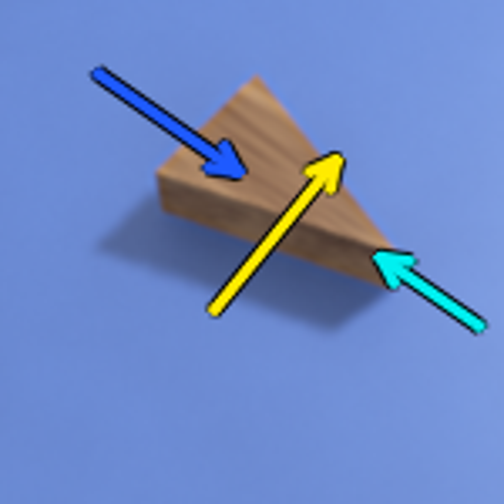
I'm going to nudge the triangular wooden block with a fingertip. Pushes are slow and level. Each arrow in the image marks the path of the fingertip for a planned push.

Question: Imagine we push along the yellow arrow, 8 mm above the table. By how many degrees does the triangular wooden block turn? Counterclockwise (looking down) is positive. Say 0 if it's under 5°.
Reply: 49
